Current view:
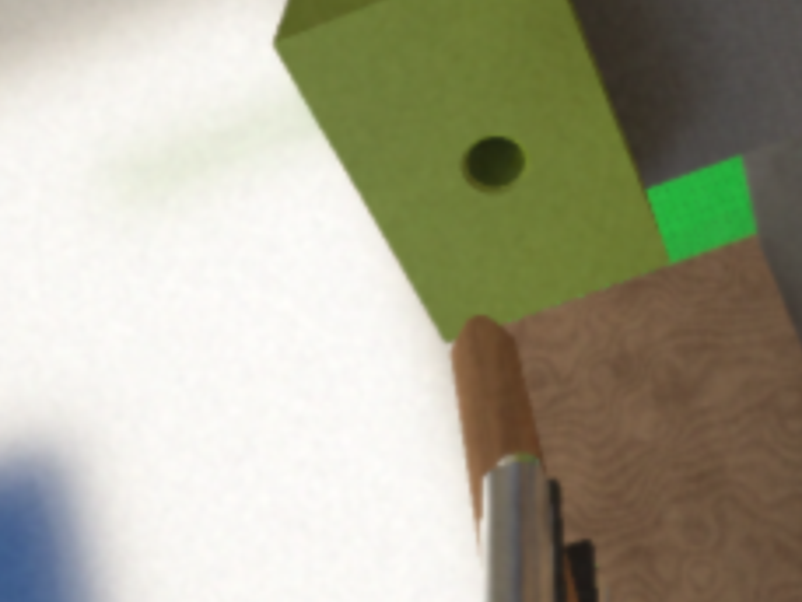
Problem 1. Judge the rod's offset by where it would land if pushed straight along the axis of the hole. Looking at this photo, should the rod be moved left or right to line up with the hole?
It should be moved right.
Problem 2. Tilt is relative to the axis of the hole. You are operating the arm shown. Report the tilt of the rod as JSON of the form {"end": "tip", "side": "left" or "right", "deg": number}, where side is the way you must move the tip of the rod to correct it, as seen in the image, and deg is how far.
{"end": "tip", "side": "right", "deg": 5}
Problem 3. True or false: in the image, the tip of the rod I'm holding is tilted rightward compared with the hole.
False
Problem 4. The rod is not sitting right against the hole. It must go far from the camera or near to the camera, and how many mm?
Near to the camera, by 4.8 mm.
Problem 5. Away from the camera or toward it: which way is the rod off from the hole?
away
